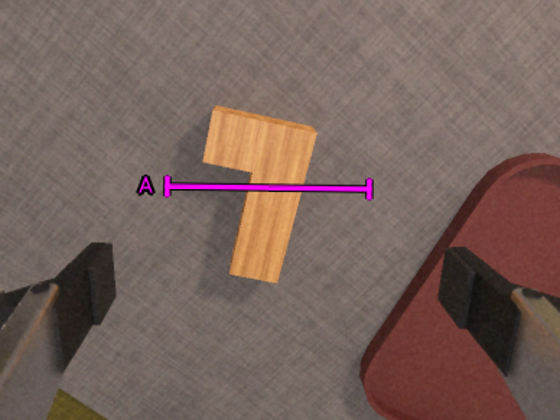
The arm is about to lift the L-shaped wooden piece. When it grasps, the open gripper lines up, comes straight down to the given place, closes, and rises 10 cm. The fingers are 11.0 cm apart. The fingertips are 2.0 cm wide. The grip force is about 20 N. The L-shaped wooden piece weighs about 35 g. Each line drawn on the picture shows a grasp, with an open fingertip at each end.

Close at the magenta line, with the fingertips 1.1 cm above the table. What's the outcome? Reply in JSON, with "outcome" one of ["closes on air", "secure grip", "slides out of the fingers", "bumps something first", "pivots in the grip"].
{"outcome": "secure grip"}
